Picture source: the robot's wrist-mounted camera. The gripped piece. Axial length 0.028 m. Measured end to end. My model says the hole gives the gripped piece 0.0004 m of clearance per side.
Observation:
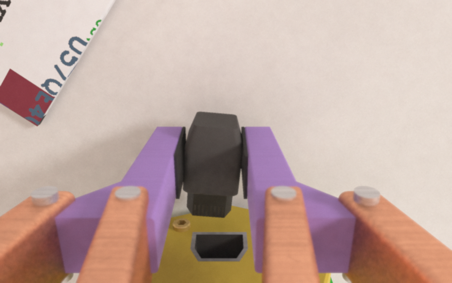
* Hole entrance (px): (219,245)
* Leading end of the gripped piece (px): (208,207)
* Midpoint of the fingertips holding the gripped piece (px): (213,145)
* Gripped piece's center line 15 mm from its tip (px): (212,163)
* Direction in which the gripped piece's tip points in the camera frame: [-0.09, 0.91, 0.39]
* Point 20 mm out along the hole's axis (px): (218,184)
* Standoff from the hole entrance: 7.6 mm
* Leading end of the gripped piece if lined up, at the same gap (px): (219,223)
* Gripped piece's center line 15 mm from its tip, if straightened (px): (208,162)
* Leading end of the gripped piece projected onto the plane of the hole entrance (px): (209,228)
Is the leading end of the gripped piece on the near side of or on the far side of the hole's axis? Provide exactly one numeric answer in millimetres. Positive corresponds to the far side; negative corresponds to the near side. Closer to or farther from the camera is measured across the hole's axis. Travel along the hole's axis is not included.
8.7
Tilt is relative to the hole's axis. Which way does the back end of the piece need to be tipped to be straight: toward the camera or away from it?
The back end needs to be tipped away from the camera.
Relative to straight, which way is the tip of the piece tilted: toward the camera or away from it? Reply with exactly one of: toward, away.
away
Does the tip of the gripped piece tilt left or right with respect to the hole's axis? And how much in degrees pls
5° left
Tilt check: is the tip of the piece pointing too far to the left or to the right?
left
